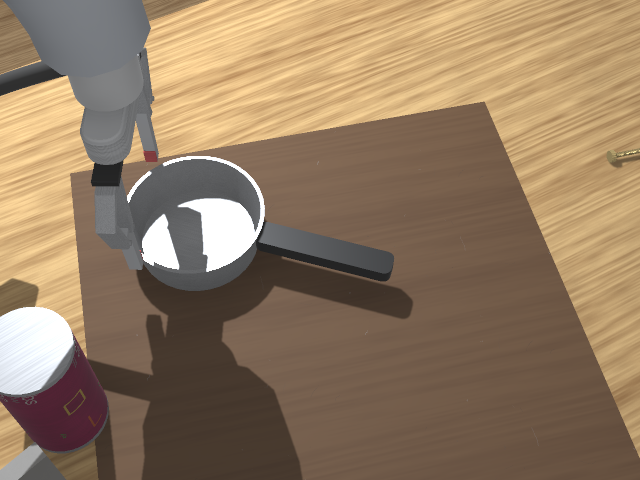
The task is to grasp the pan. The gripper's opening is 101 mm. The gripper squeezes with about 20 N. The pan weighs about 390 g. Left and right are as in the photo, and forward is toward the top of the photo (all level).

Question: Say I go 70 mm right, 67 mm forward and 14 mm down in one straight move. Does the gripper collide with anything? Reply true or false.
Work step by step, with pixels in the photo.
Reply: Path of the gripper's tip: [144, 208] to [231, 157]
Height above the table: 48 mm to 34 mm
Nothing is in the way.
Answer: false
